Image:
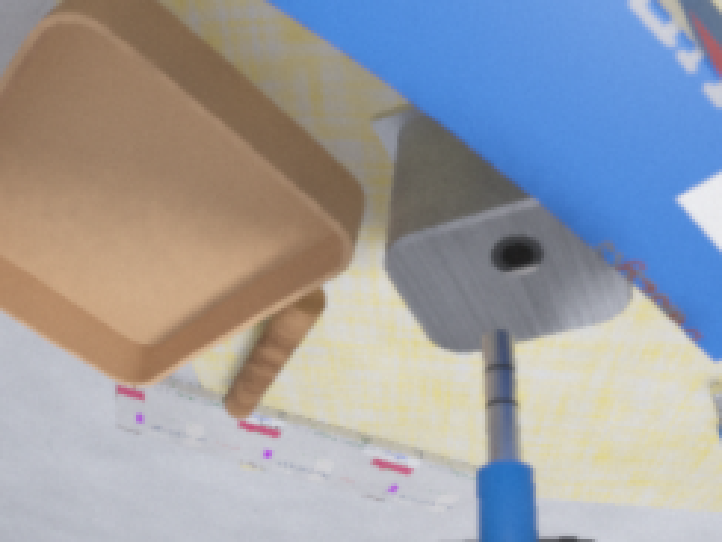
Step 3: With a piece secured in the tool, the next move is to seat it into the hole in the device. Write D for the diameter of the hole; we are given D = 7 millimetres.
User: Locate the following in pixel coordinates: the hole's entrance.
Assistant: (517, 255)
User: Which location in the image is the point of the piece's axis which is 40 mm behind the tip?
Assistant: (507, 525)
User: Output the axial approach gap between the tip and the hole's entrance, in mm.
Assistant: 18.6 mm
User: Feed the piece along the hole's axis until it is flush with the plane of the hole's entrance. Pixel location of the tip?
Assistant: (494, 270)
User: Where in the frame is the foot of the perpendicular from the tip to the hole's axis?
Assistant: (522, 319)
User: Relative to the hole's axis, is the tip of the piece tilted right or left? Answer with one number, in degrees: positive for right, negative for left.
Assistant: 0
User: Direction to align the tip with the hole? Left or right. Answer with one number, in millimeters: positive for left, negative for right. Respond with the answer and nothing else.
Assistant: -5.1
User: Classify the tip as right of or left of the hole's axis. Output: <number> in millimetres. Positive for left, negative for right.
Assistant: 5.1
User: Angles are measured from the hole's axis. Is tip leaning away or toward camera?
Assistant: toward
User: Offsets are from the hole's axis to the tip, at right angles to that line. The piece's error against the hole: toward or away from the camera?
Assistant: Away
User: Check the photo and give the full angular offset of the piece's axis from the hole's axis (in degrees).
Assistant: 5°
